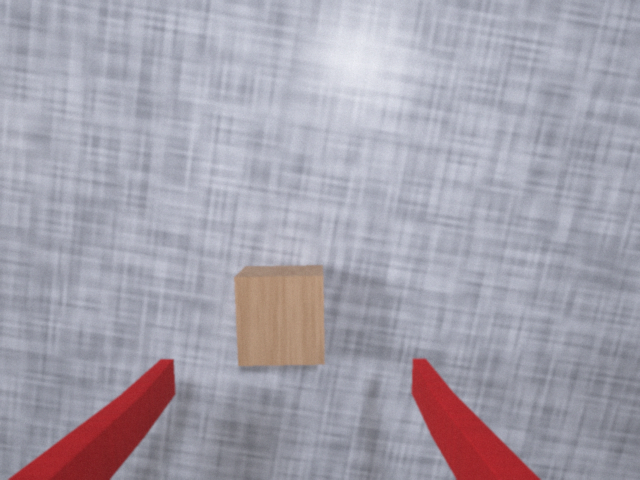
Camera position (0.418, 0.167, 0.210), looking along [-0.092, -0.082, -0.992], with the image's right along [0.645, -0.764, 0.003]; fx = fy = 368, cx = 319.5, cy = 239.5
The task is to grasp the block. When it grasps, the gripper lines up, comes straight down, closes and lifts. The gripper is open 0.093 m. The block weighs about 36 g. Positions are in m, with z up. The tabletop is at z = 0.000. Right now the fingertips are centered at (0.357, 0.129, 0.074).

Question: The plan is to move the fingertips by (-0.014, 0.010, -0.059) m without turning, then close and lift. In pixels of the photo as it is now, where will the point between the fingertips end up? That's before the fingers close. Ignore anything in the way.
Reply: (271, 331)

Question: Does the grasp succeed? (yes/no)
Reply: yes

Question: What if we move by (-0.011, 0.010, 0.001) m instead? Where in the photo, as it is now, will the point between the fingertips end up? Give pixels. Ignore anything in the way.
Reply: (256, 382)

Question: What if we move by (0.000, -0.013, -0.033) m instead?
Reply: (318, 359)

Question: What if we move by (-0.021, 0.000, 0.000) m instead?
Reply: (259, 415)

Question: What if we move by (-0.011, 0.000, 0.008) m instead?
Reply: (272, 408)

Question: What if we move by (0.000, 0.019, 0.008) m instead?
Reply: (251, 355)

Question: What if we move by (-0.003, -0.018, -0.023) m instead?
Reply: (322, 380)
